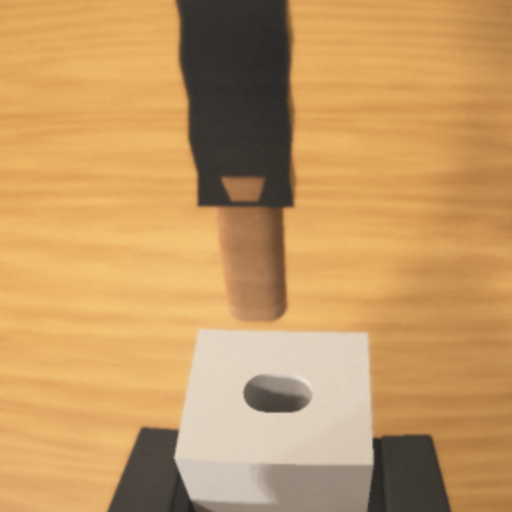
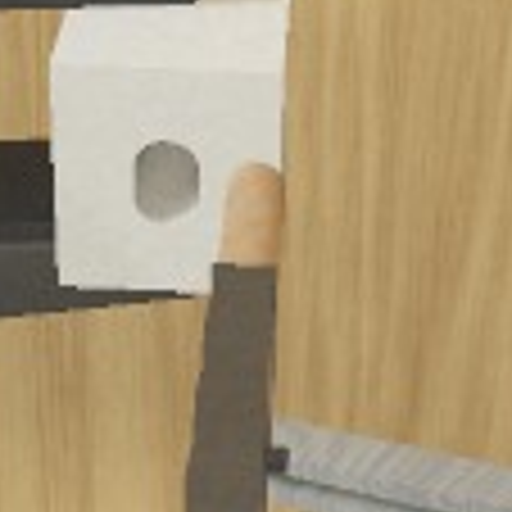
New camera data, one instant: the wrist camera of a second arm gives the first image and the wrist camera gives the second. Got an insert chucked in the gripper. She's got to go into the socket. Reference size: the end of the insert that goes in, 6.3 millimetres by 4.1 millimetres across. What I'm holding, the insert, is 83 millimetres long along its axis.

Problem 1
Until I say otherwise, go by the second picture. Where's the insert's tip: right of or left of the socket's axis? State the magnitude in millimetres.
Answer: right, 6.6 mm

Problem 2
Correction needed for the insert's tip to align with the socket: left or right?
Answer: left

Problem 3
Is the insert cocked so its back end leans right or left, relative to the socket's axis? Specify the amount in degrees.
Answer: 0.0°

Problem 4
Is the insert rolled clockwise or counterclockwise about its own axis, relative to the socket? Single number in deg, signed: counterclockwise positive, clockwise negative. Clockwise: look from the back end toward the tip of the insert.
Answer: 0.7

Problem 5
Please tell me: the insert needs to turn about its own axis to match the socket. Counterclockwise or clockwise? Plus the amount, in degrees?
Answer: clockwise, 0.7°

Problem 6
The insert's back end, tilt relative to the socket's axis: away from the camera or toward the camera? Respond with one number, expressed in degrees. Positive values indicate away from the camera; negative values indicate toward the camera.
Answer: 0.5

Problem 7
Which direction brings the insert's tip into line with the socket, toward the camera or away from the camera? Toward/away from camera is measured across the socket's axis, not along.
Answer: away

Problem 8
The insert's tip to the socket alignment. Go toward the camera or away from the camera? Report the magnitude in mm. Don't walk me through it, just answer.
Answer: away, 3.1 mm
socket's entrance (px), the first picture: (277, 392)
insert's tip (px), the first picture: (257, 308)
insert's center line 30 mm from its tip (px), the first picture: (236, 32)
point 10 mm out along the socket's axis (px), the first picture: (272, 329)
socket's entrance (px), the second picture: (166, 183)
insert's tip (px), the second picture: (256, 198)
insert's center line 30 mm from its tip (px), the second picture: (230, 472)
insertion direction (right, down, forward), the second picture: [0.00, -0.50, 0.87]
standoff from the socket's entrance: 5.4 mm
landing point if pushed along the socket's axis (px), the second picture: (259, 160)
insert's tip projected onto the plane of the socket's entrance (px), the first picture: (261, 341)

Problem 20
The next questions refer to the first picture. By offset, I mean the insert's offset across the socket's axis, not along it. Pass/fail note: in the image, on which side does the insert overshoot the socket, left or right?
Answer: Left

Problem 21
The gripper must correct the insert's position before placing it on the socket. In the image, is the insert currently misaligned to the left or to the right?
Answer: To the left
